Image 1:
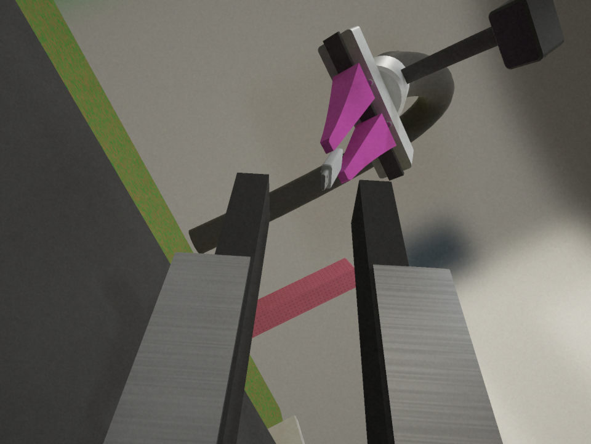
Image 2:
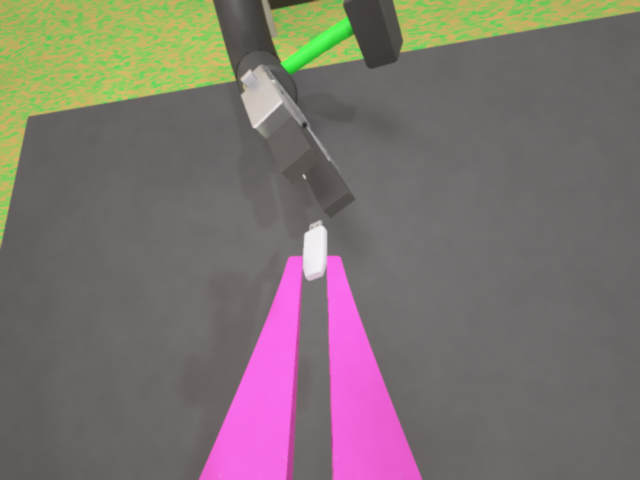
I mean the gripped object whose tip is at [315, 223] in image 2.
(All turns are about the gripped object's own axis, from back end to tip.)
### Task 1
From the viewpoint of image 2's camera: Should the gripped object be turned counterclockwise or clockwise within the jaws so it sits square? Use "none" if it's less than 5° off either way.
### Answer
Clockwise
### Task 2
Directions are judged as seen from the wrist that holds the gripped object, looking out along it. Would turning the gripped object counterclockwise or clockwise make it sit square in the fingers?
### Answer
Clockwise
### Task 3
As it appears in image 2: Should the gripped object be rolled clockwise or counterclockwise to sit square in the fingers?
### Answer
Clockwise
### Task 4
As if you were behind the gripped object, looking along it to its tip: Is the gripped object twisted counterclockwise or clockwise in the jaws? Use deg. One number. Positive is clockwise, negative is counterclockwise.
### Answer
-31
